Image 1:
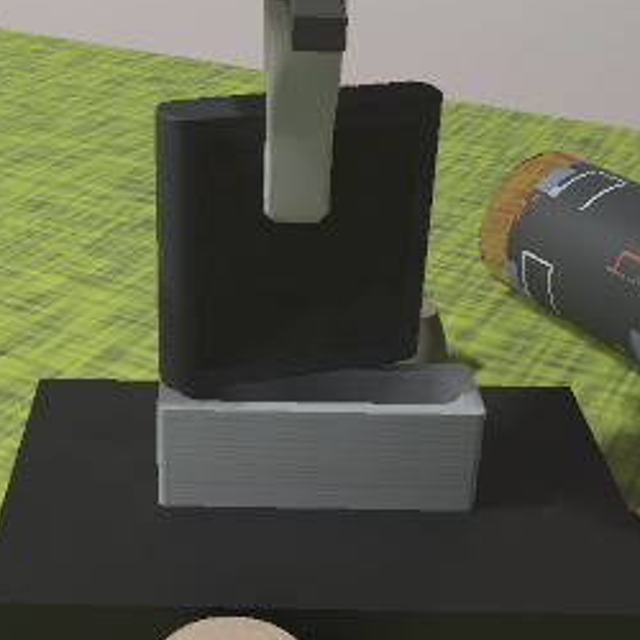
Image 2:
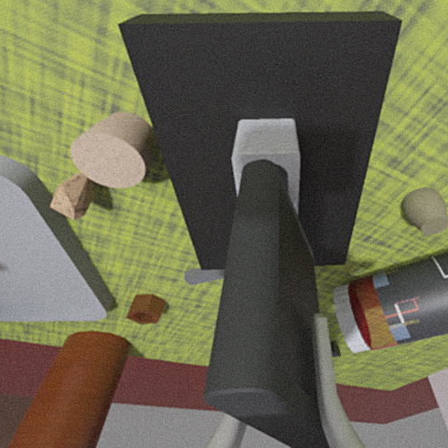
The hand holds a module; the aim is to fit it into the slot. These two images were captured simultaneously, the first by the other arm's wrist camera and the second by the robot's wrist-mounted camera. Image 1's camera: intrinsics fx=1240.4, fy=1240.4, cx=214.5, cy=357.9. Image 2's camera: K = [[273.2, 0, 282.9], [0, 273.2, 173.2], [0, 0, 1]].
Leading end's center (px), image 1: (290, 363)
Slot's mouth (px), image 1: (318, 385)
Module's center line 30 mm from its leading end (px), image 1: (295, 243)
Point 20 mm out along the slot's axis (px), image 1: (322, 306)
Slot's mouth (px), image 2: (269, 224)
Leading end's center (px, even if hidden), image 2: (282, 218)
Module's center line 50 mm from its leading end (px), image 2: (284, 364)
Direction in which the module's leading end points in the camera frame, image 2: [-0.01, -0.62, 0.78]
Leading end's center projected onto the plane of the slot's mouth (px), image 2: (282, 213)
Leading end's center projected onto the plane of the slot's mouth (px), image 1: (290, 374)
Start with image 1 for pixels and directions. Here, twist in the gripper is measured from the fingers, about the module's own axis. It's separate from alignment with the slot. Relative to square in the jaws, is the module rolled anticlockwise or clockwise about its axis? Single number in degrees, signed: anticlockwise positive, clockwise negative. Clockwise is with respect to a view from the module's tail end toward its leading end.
17
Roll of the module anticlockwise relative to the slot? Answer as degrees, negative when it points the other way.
17
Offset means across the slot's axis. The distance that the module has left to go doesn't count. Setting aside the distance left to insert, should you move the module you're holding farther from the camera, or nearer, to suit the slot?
Nearer
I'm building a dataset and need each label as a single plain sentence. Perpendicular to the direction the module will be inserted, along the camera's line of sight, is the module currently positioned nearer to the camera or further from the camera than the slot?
It is positioned further from the camera.
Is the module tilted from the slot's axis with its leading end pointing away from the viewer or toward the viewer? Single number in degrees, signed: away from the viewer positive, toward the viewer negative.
1
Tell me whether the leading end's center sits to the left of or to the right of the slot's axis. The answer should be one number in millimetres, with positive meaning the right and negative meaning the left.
-6.6
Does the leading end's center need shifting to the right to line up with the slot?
Yes
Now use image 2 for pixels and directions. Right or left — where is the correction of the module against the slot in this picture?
Left
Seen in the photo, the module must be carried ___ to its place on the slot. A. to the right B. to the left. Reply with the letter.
B
